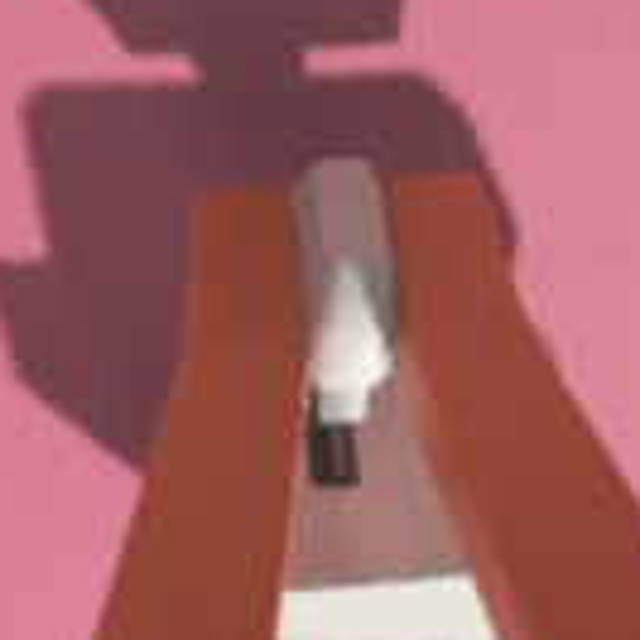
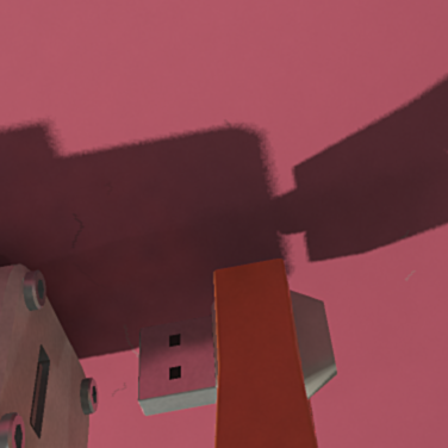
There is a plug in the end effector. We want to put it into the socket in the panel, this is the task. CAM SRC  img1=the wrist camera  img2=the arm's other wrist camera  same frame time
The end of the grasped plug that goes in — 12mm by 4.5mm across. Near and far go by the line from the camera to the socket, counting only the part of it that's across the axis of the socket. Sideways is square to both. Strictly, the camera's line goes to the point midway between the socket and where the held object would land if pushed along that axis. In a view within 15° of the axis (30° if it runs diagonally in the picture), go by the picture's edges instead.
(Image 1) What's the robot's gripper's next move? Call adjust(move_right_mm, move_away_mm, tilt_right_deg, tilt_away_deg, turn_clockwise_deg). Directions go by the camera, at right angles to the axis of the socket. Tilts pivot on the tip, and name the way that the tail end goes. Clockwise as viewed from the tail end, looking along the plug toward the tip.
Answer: adjust(0.1, 0.0, 0, 0, 0)
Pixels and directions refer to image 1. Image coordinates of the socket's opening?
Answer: (329, 436)
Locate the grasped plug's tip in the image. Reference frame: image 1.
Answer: (334, 370)
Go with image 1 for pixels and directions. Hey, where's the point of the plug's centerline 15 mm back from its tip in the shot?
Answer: (340, 296)
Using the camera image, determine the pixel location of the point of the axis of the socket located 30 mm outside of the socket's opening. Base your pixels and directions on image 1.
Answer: (341, 302)
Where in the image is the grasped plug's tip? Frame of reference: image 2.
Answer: (141, 370)
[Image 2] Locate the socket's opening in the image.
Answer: (40, 390)
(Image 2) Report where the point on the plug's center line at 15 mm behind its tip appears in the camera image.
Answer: (236, 353)
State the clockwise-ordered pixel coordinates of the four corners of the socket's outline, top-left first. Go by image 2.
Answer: (40, 342), (50, 360), (40, 440), (29, 423)
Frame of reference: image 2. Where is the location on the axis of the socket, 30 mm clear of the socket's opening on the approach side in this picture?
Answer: (230, 355)
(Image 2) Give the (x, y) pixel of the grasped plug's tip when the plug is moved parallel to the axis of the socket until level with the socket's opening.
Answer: (40, 389)
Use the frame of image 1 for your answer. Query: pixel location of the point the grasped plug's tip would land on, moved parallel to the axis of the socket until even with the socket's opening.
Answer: (329, 436)
